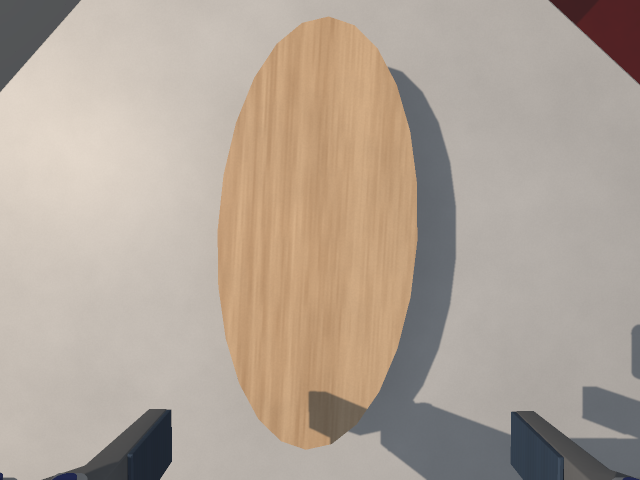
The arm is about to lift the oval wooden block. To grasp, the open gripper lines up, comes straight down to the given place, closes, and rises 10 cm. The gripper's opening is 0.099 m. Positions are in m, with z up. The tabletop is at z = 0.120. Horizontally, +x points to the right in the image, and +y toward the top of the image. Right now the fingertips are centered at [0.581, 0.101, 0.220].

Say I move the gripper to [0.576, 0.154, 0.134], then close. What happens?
It's held firmly, and lifts cleanly.

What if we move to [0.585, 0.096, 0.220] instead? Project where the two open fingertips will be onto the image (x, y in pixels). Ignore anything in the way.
[187, 450] and [525, 453]

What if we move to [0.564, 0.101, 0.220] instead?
[115, 434] and [452, 437]

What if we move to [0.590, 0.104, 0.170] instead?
[238, 368] and [479, 369]

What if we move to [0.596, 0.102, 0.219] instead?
[225, 429] and [562, 431]

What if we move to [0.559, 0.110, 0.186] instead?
[148, 366] and [412, 367]

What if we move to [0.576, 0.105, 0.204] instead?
[175, 399] and [475, 400]

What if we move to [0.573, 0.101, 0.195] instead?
[176, 401] and [458, 402]

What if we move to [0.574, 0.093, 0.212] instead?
[159, 445] and [476, 448]
